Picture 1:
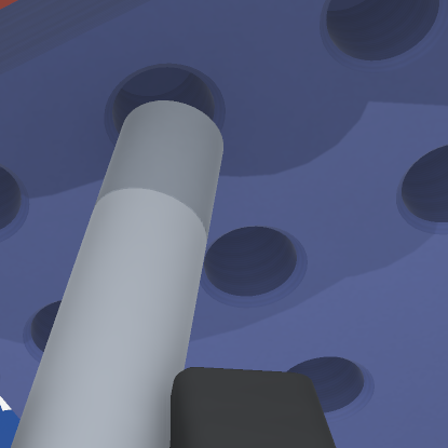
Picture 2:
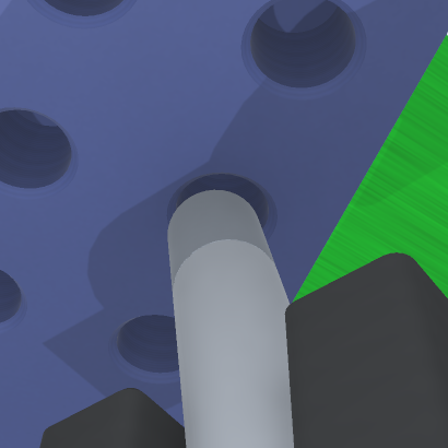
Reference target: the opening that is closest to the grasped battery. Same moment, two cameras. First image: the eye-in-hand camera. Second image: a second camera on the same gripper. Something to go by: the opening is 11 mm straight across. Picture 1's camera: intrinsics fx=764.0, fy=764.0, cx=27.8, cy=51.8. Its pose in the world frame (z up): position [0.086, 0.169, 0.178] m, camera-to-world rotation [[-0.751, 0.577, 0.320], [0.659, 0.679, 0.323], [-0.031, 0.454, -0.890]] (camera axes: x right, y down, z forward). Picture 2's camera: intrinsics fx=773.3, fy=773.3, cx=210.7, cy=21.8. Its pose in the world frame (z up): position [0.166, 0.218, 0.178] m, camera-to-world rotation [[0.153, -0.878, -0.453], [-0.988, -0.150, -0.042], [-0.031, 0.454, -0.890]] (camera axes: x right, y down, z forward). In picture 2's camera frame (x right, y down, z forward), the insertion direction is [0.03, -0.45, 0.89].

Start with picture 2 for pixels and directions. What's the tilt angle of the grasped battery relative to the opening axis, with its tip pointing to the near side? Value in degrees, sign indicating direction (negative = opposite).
-17
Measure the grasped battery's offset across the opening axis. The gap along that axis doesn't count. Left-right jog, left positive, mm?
-1 mm
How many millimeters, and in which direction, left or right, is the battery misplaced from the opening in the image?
1 mm, left
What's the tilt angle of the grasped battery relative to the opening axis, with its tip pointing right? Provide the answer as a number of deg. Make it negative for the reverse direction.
-7
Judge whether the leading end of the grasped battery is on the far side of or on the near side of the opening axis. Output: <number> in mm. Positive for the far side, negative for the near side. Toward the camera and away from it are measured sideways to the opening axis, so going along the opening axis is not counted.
0
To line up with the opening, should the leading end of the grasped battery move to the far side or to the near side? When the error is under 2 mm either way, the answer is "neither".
neither
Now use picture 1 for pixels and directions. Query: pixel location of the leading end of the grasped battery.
(172, 138)
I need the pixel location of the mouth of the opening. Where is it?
(164, 116)
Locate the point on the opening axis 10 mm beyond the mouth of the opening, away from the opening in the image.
(177, 172)
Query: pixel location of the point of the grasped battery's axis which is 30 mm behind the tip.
(103, 400)
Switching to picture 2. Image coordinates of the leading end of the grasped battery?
(213, 232)
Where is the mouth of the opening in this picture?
(222, 216)
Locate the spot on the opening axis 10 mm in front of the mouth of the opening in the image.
(220, 281)
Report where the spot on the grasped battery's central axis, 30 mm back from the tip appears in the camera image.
(253, 406)
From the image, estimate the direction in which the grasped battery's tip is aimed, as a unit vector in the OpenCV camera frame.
[-0.09, -0.17, 0.98]
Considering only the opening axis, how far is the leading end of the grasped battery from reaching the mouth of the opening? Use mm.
3 mm
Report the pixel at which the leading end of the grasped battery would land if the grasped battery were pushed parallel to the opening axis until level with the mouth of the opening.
(214, 214)
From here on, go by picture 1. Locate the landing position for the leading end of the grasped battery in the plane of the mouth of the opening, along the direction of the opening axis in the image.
(168, 122)
